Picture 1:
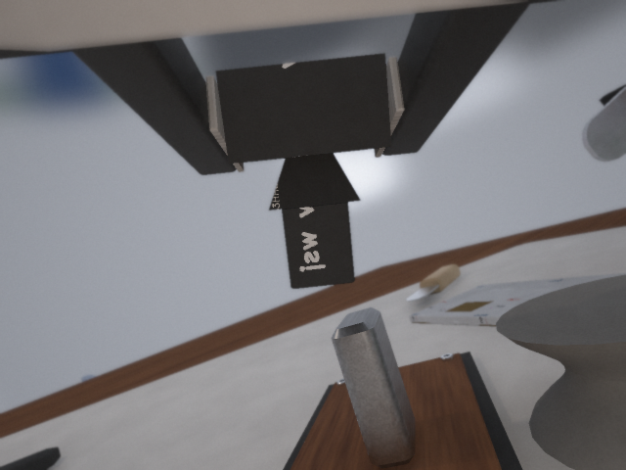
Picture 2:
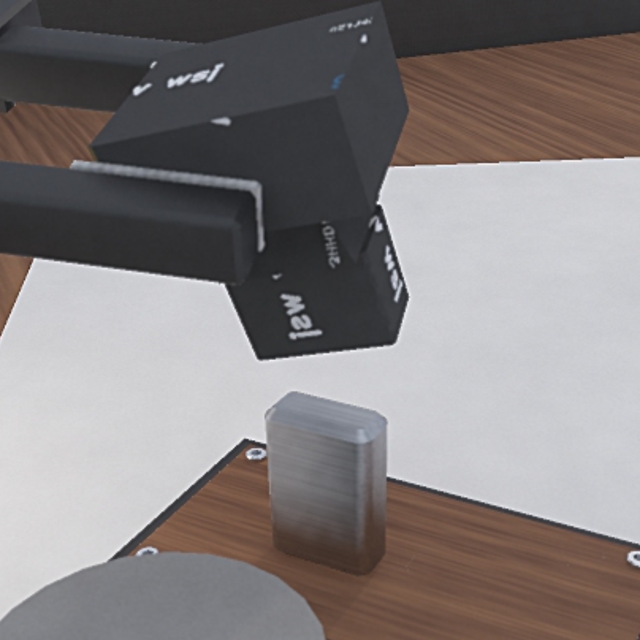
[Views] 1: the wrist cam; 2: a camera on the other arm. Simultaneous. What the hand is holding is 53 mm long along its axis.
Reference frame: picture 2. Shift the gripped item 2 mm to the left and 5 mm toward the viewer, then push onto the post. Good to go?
No. Swing the gripped item's rear end 16.5° to the right and 7.8° away from the viewer, pivoting on its bottom. Roll it 13.2° clockwise, as seen from its rear end. Then make that move, and guide it straight on.
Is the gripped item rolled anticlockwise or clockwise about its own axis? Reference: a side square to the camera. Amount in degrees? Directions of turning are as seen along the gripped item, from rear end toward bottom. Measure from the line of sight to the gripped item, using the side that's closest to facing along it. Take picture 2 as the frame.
24.1° clockwise
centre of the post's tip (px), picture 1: (355, 317)
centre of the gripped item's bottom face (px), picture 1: (320, 270)
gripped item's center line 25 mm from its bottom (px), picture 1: (311, 185)
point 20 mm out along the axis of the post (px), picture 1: (334, 251)
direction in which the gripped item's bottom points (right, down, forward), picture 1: [0.10, 0.98, 0.19]
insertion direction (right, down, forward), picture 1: [0.30, 0.95, -0.06]
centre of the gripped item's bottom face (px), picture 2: (333, 328)
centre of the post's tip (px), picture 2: (325, 409)
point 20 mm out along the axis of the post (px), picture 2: (323, 320)
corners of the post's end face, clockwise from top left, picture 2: (271, 407), (291, 390), (380, 411), (362, 430)
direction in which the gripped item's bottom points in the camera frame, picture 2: [0.29, 0.71, 0.64]
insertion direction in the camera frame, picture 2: [0.01, 0.83, 0.55]
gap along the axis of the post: 16 mm
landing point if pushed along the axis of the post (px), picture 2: (334, 397)
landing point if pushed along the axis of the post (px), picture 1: (337, 322)
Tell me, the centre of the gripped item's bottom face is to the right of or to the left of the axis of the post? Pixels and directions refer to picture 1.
left
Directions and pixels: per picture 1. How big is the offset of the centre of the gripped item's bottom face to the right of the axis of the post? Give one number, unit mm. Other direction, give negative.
-5
